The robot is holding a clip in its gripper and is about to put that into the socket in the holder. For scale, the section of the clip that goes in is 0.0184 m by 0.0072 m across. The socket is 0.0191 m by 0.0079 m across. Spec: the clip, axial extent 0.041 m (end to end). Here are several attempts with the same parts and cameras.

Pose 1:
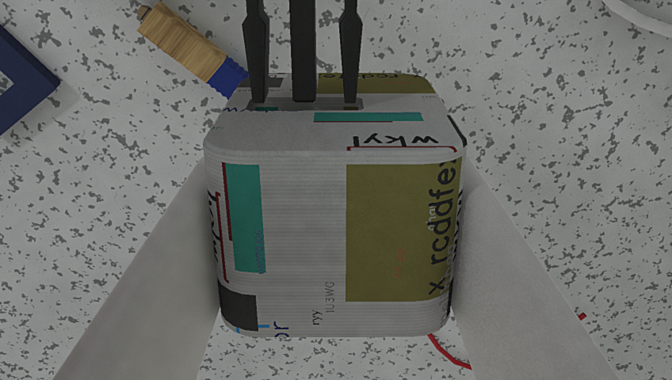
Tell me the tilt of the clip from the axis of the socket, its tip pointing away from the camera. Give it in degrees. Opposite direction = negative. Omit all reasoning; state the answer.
0.0

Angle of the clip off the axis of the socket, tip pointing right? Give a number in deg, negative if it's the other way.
0.0

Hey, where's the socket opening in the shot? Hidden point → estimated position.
(305, 103)

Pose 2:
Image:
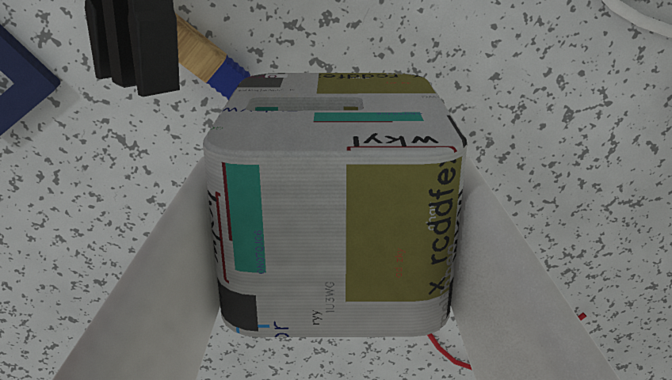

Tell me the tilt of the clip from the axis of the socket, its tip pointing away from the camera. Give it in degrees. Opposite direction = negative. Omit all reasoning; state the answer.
0.9

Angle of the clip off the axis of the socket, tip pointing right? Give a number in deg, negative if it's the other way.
-2.6

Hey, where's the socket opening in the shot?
(305, 103)

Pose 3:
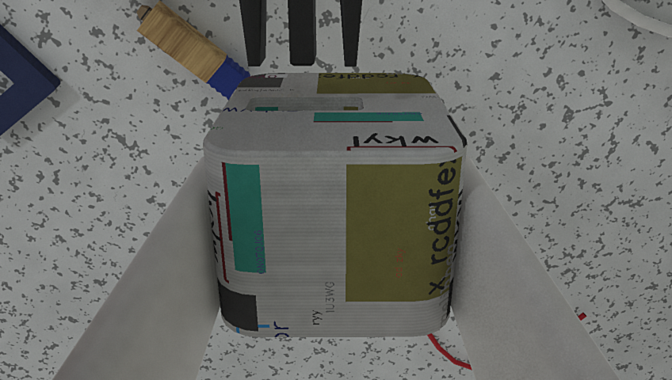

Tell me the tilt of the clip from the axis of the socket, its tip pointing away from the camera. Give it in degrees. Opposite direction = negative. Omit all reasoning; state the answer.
0.0

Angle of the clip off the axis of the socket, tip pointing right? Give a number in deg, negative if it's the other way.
0.0

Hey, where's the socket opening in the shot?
(305, 103)

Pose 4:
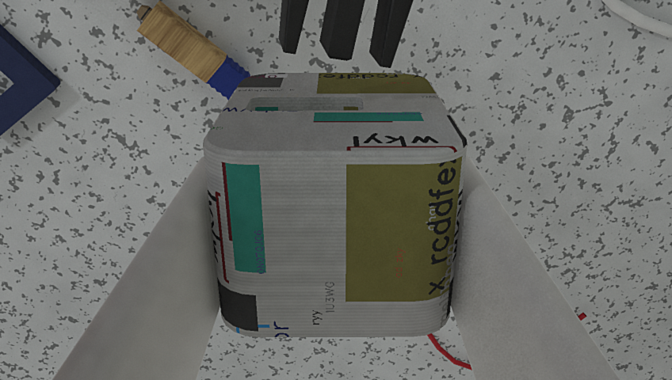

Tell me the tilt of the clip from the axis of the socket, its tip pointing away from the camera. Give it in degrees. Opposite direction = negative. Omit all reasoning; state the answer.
5.5

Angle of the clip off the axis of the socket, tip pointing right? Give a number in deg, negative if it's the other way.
-11.8

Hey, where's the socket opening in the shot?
(305, 103)

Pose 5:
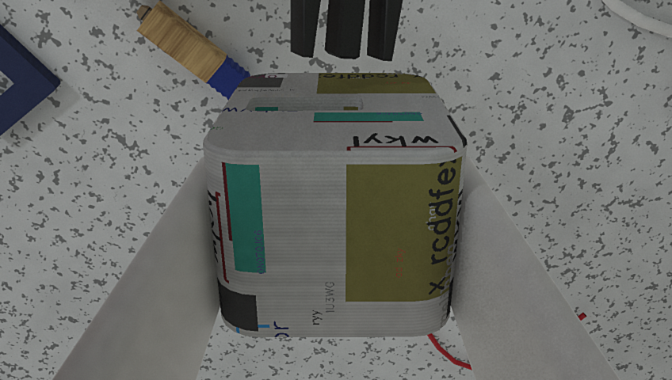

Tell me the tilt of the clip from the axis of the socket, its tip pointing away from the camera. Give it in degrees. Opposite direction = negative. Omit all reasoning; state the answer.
-4.6

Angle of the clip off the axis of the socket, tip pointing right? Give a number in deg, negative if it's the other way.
-5.5

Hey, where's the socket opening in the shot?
(305, 103)

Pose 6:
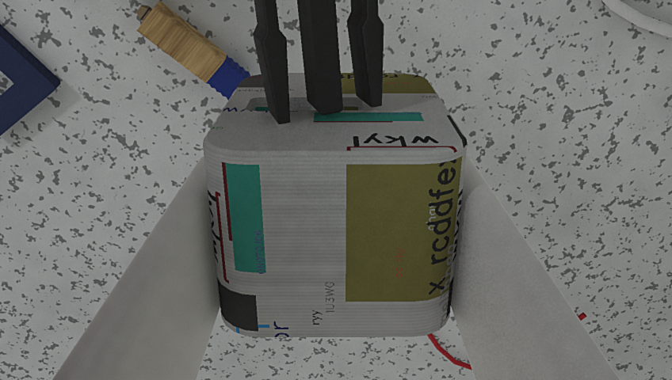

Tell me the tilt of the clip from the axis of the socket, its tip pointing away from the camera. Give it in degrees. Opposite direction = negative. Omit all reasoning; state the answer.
2.2

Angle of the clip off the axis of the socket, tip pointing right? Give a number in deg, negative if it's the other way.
4.2

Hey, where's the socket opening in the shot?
(305, 103)
